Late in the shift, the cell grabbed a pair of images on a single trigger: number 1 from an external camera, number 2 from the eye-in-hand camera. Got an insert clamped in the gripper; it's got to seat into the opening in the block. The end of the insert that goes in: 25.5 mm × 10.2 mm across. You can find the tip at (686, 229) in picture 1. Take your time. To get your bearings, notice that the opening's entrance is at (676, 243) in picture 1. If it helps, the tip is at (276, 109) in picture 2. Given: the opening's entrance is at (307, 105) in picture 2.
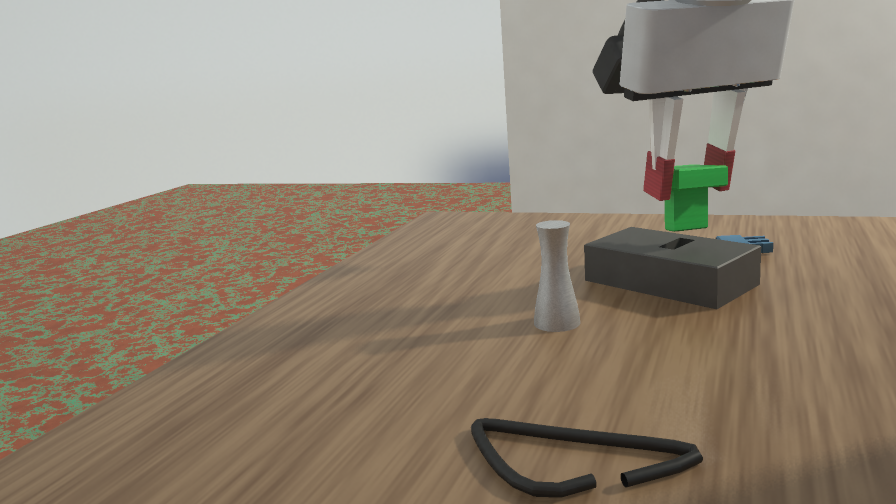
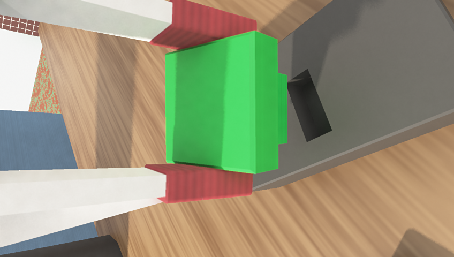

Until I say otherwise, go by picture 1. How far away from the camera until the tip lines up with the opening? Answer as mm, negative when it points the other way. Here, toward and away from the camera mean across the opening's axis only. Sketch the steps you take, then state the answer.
Picture 1: tip at (686, 229), opening at (676, 243)
Picture 2: tip at (276, 109), opening at (307, 105)
Let g be the gap along the axis, d the offset away from picture 1's camera, and s the offset to the right in picture 1
s ≈ 5.9 mm
In picture 1 it looks 9.2 mm out along the axis: 0.96 g + 0.27 d = 9.2
In picture 2 it looks 11.0 mm out along the axis: 0.54 g - 0.77 d + 0.35 s = 11.0
Solving: g = 10.7 mm, d = -4.1 mm
=> 4.1
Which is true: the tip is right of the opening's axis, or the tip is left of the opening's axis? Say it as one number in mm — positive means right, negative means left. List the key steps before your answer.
Tip at (686, 229), opening at (676, 243)
Gap along the axis ≈ 10.8 mm
Pushed straight in, it lands at (686, 245)
Its miss has a component of 9.4 px right
Scale that way ≈ 1.6 px/mm
Offset = 9.4 / 1.6 = 5.9 mm
=> 5.9
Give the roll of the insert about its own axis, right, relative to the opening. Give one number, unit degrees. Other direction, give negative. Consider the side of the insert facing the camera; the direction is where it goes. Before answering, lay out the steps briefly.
Across its tip, its midline runs from (670, 231) to (701, 227)
Matched to the opening, that would run from (676, 231) to (695, 226)
So it's rolled about 24° left
=> -24
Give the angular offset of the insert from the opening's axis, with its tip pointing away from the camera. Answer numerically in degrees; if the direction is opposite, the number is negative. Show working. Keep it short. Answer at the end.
If it were straight, the insert would be seen about 75° from end-on
It's seen about 82° from end-on
Its tail end leans 82 - 75 = 7° away from the camera, so its tip points towards the camera
=> -7
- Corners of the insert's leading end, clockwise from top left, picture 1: (666, 230), (697, 226), (706, 228), (674, 231)
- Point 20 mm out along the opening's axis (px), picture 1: (677, 213)
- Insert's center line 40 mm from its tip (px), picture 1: (685, 167)
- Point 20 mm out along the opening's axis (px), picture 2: (276, 100)
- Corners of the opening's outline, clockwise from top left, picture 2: (285, 83), (307, 68), (332, 130), (306, 142)
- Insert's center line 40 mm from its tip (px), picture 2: (202, 105)
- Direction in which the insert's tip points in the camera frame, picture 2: [0.66, -0.01, 0.75]
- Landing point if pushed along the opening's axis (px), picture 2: (292, 111)
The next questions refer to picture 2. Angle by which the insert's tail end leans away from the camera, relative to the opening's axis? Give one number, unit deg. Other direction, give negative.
-6
